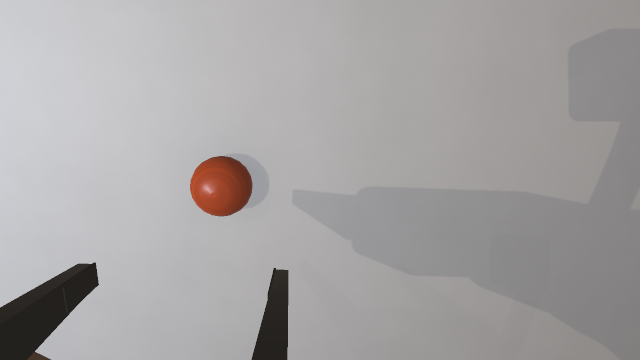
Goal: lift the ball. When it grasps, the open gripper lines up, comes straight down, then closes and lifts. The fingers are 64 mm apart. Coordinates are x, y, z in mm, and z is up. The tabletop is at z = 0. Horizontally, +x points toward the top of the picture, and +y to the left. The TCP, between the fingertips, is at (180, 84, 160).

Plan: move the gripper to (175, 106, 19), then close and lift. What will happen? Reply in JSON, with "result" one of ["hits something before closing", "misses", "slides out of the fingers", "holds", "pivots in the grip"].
{"result": "holds"}

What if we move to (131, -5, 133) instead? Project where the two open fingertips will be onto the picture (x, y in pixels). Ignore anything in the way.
(337, 338) and (473, 342)

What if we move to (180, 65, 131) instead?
(179, 240) and (326, 245)
